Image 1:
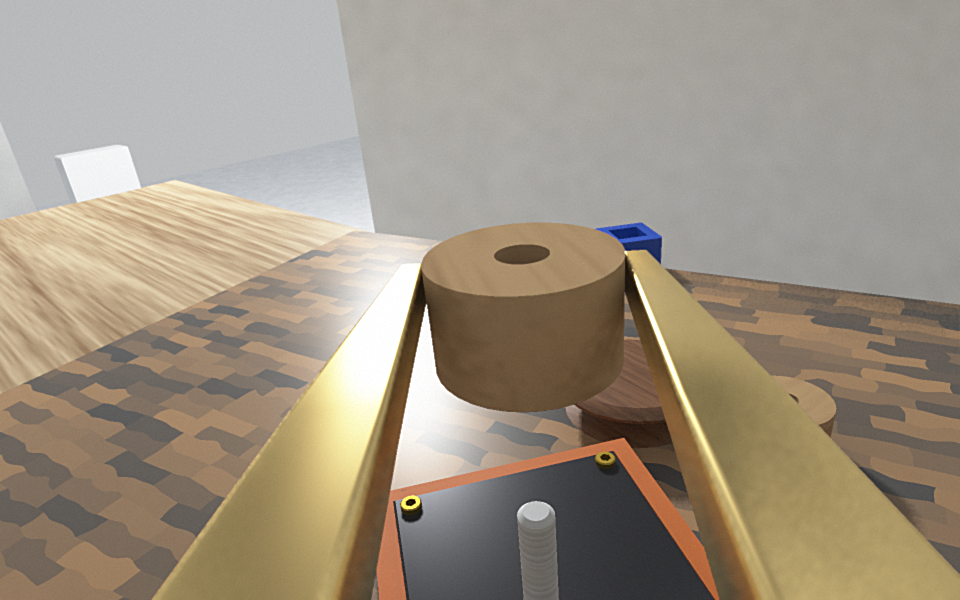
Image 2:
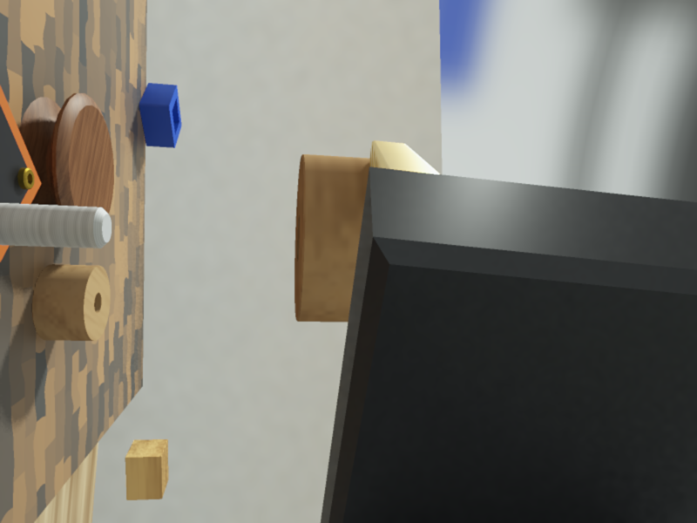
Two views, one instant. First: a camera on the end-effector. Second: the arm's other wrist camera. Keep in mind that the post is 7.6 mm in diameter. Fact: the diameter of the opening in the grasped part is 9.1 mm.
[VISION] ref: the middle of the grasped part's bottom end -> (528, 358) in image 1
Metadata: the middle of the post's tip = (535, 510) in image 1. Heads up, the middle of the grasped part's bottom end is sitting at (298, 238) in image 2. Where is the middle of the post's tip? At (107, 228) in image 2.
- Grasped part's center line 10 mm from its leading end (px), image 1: (525, 306)
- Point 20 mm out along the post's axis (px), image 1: (530, 429)
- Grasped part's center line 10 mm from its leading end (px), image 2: (348, 240)
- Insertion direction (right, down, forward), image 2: [-0.99, -0.03, -0.15]
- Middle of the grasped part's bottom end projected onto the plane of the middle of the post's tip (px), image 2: (106, 231)
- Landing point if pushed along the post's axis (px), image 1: (537, 512)

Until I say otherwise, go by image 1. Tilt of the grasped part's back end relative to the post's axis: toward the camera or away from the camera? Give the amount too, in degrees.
0°

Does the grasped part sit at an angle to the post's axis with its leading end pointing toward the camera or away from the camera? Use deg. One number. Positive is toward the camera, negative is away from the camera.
0

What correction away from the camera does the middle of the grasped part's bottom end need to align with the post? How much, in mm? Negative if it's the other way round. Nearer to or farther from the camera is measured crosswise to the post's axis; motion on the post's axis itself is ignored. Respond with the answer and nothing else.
1

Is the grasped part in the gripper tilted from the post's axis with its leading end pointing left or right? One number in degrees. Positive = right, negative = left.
0

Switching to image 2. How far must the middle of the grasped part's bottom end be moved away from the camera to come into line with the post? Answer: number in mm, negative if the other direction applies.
0
